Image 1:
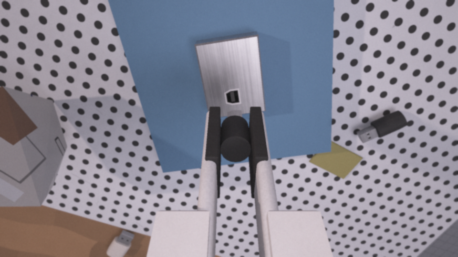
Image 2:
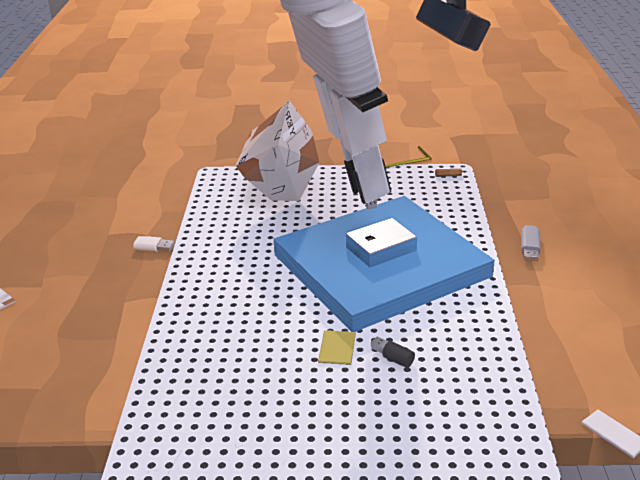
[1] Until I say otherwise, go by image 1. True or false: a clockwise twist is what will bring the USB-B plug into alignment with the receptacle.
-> False
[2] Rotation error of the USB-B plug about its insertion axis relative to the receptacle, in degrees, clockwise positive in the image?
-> +8.6
